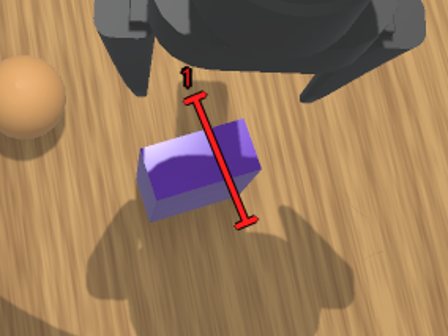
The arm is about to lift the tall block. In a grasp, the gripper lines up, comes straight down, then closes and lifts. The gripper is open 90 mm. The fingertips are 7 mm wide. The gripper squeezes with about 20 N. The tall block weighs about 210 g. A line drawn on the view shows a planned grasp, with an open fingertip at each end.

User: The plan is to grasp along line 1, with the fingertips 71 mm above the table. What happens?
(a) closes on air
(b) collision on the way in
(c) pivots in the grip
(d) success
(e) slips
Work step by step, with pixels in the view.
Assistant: Open fingertips: (195, 98) and (246, 222)
Way in: clear.
The fingers overlap it by 28 mm from their tips.
Width at the pads: 34 mm
Once gripped, the pads press on it head-on.
Weight: about 210 g
Center of mass: (193, 174), 17 mm horizontally from the middle of where it's gripped
The pads can hold that.
Answer: d
